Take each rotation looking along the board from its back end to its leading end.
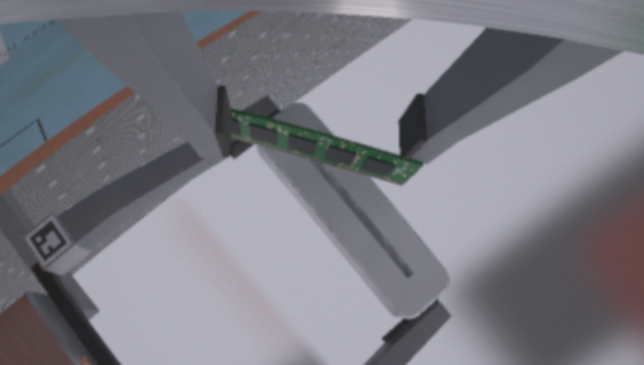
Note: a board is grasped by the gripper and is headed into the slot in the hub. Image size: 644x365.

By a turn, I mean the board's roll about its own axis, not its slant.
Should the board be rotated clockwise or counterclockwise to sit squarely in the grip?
Counterclockwise

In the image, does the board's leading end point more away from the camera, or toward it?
Away
